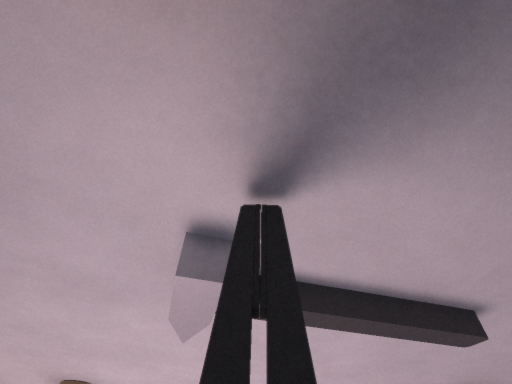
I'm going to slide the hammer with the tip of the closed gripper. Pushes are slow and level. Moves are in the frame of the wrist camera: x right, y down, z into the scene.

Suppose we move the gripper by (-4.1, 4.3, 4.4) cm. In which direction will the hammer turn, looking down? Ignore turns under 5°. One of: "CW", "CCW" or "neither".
CCW

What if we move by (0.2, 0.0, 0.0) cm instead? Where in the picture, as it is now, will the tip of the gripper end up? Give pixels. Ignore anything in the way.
(265, 210)
